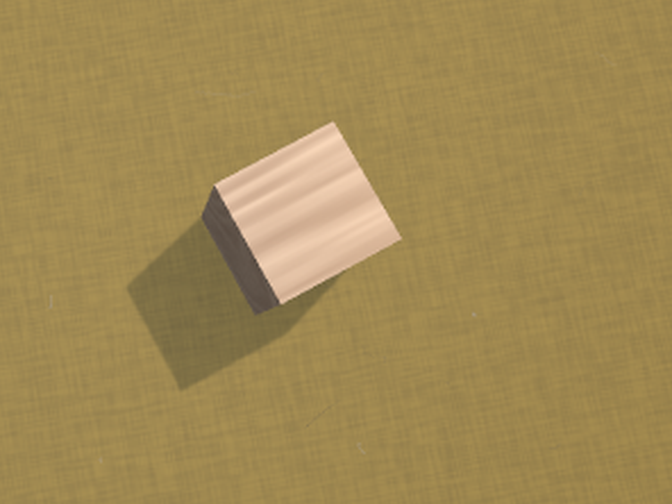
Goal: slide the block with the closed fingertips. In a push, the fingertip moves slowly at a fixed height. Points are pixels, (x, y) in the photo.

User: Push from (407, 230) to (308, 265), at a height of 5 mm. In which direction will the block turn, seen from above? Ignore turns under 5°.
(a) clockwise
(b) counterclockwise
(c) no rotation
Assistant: a

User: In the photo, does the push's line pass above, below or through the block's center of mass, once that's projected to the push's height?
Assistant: Below it

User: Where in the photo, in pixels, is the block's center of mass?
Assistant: (291, 226)

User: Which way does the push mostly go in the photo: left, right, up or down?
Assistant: left
